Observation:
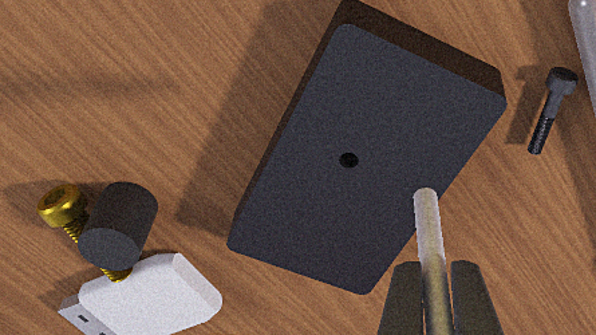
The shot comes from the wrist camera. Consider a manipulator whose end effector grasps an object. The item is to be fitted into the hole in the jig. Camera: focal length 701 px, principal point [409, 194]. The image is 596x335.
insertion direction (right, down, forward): [-0.01, -0.65, 0.76]
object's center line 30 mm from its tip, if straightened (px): [430, 308]
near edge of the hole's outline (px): [348, 152]

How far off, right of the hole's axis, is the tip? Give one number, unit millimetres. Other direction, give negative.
+17.6
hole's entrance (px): [348, 160]
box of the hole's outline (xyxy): [339, 152, 358, 168]
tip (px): [425, 195]
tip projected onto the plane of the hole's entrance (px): [420, 103]

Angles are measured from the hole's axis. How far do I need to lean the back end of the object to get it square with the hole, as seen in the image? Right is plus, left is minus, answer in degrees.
-2°
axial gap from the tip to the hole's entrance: 34.7 mm
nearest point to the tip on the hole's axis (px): [340, 256]

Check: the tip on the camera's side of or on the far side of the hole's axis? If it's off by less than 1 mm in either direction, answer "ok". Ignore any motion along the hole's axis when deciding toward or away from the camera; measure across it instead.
camera's side

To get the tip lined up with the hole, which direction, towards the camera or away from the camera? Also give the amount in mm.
away, 18.2 mm
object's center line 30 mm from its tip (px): [437, 308]
